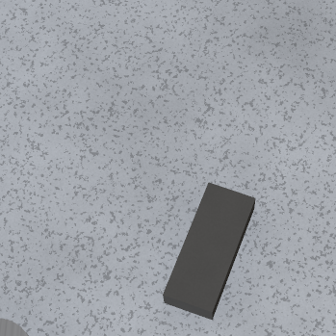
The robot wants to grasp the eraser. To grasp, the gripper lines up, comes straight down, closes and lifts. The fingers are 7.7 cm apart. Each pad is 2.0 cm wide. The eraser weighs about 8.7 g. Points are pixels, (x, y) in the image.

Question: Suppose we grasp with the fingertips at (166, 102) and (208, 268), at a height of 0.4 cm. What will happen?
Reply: A finger hits the eraser on the way in.
